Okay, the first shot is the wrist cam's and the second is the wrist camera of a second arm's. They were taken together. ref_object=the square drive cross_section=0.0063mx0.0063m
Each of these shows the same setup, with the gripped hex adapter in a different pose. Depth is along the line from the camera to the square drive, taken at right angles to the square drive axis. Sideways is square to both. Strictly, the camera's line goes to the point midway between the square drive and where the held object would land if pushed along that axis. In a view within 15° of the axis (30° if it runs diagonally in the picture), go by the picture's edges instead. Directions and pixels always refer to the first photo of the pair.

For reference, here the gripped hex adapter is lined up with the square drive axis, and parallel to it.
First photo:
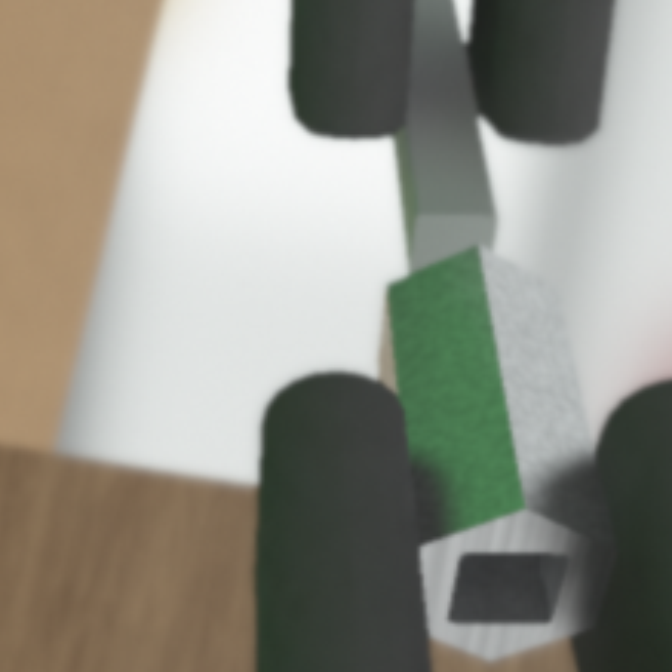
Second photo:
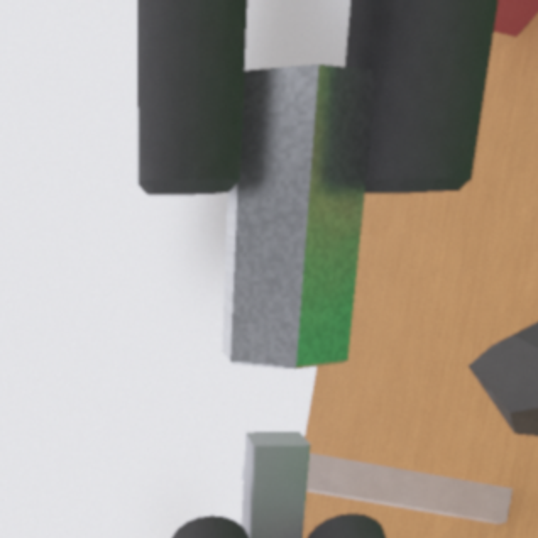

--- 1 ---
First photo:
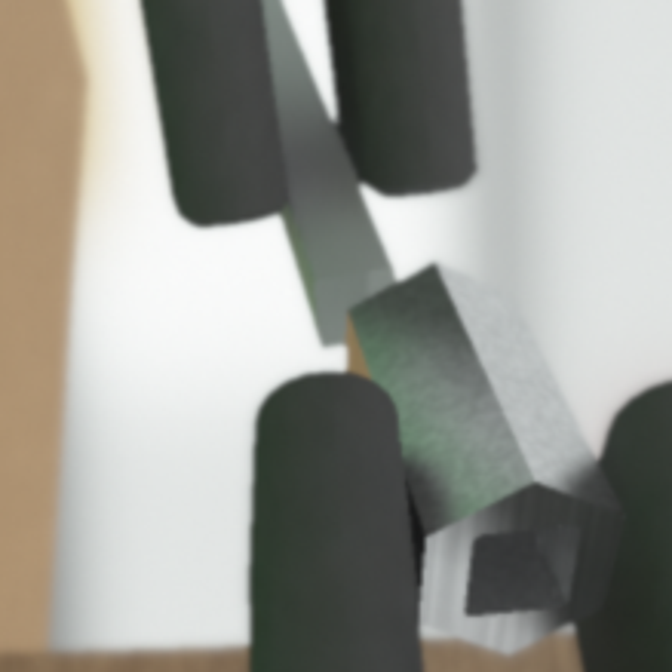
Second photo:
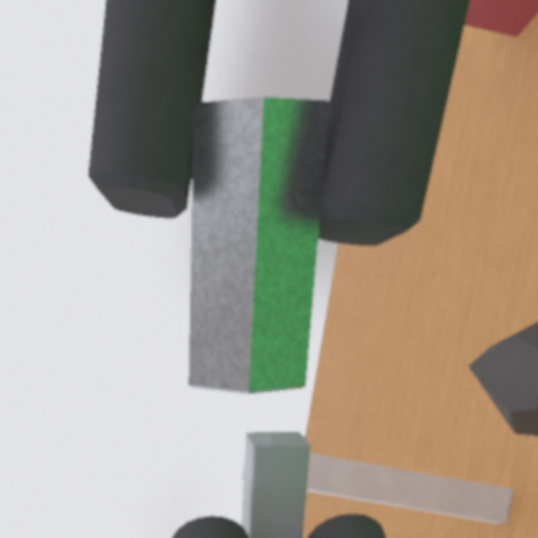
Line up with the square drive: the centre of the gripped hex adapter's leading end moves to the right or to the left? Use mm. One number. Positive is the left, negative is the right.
3.9
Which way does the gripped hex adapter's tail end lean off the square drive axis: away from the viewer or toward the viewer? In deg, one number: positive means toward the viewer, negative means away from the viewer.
0
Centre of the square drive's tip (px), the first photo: (357, 309)
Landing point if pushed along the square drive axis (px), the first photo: (407, 298)

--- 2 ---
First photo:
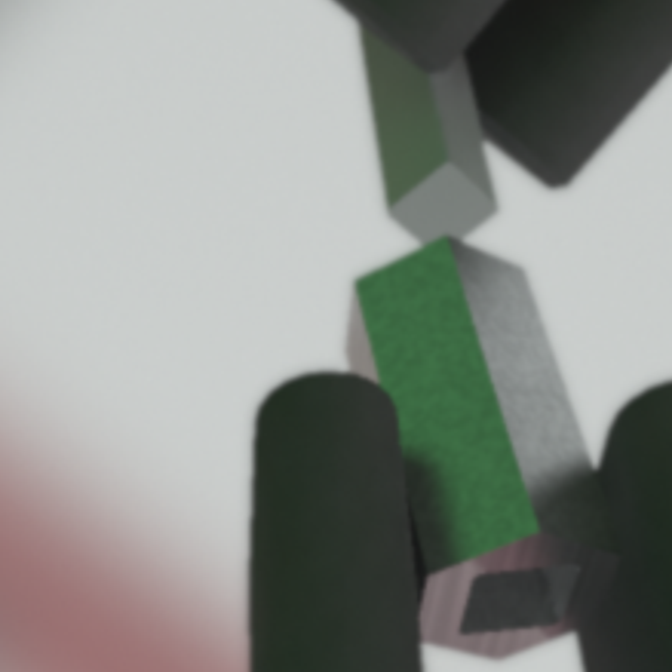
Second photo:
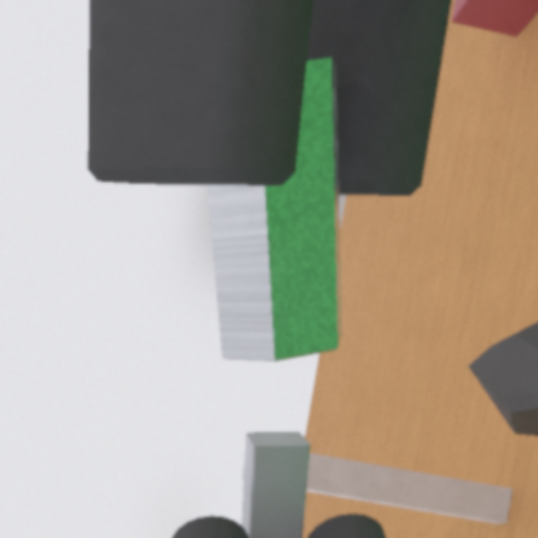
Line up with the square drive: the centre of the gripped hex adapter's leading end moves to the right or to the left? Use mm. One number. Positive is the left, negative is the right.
-2.1
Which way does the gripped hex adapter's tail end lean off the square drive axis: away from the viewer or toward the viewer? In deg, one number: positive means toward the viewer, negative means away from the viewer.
-6
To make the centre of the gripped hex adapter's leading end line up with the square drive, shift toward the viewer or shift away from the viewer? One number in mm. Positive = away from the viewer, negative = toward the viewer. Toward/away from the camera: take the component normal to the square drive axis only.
-0.8
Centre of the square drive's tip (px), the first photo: (443, 211)
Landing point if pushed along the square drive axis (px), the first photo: (417, 226)

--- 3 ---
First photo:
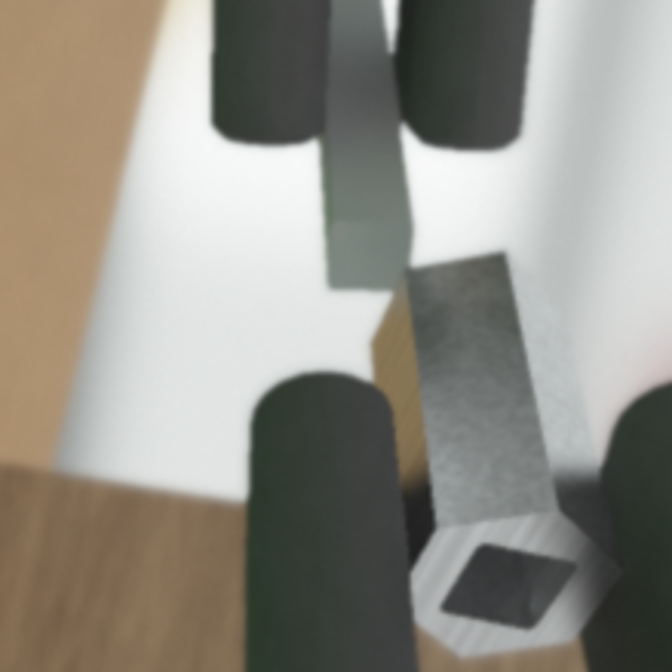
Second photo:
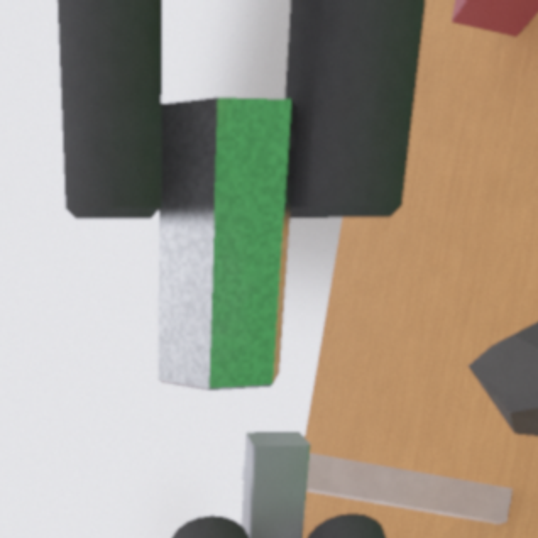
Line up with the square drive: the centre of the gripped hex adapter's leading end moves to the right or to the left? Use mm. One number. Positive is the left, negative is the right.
6.2
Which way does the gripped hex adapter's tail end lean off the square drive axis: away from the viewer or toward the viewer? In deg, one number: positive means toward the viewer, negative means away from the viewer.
0
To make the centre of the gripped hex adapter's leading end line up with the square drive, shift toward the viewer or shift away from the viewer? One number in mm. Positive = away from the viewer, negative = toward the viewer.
-2.4
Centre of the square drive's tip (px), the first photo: (370, 258)
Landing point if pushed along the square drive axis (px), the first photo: (455, 270)

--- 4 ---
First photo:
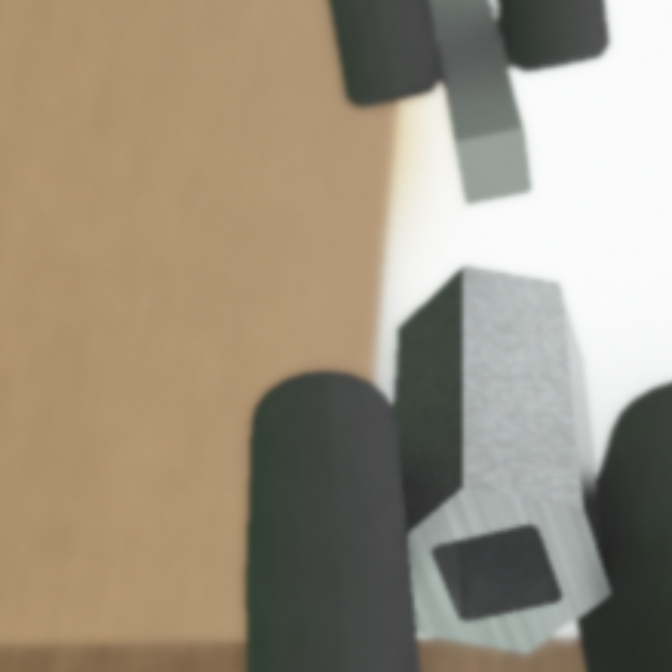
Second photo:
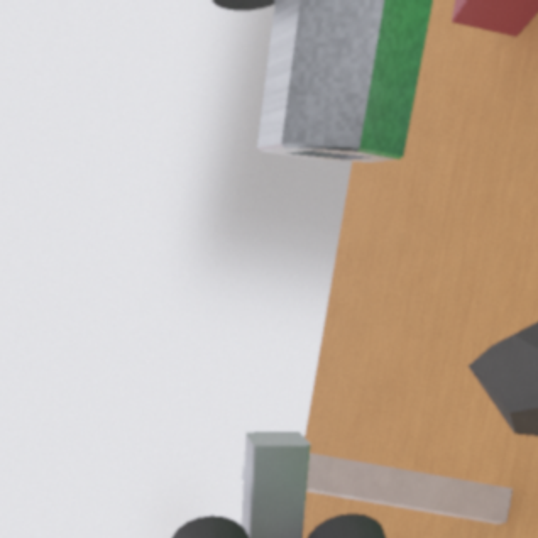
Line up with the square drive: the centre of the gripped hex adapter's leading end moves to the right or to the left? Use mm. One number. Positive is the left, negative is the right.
-3.0
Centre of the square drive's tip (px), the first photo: (494, 168)
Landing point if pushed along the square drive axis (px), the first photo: (459, 170)
